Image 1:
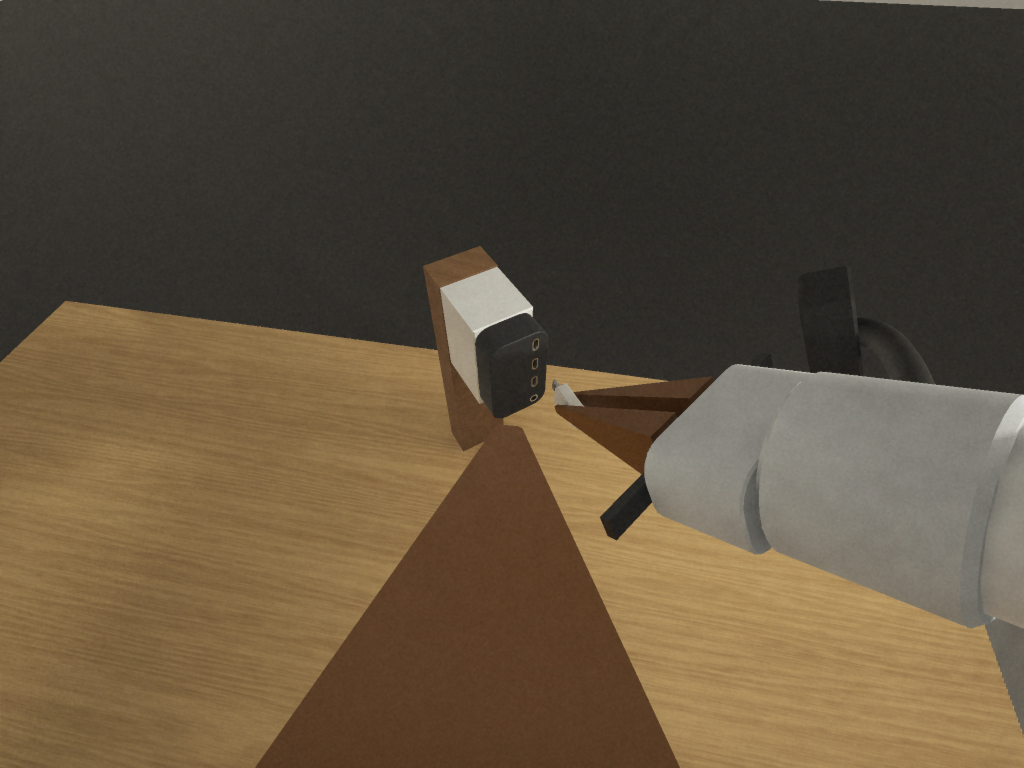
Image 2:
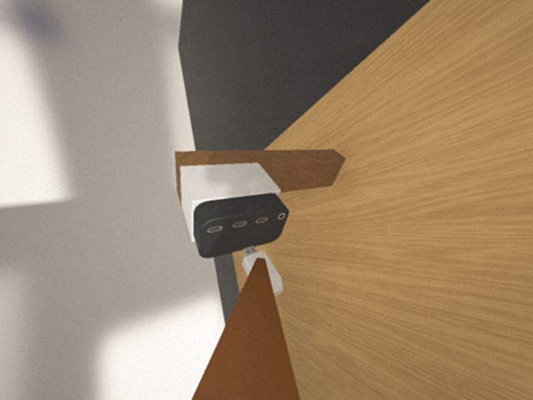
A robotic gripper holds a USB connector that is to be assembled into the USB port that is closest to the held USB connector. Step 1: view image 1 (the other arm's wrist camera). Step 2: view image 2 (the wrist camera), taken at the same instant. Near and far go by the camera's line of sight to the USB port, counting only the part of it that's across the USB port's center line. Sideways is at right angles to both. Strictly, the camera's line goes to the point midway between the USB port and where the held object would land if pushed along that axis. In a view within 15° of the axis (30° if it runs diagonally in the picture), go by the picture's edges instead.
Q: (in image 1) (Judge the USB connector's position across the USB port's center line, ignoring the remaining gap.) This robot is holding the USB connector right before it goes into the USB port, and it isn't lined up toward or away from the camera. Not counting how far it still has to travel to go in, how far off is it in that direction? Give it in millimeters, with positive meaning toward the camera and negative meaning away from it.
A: +2.3 mm
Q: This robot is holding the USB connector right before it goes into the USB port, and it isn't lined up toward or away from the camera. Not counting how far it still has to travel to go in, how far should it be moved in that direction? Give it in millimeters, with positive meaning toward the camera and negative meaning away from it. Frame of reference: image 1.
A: -2.3 mm
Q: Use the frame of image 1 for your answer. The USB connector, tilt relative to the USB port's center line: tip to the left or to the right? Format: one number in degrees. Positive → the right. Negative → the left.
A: 2.9
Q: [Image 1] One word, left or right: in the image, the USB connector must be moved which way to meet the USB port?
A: left
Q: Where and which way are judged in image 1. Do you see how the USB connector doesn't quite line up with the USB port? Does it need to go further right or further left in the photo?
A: It needs to go further left.
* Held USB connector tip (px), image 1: (553, 383)
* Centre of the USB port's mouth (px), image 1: (535, 363)
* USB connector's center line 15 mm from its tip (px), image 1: (566, 401)
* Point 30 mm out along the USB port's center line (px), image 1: (560, 395)
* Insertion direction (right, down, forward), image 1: [-0.50, -0.67, 0.55]
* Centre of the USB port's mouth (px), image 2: (239, 224)
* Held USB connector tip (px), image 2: (248, 248)
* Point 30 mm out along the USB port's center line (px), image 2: (257, 257)
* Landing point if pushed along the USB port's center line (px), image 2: (236, 224)
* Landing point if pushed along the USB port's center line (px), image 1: (535, 361)
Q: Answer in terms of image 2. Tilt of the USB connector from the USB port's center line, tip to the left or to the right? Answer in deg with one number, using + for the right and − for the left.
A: -2.9
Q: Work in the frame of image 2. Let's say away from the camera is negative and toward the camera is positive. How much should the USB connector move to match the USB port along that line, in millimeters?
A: -1.3 mm
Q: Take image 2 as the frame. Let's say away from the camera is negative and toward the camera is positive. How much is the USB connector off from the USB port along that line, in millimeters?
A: +1.3 mm
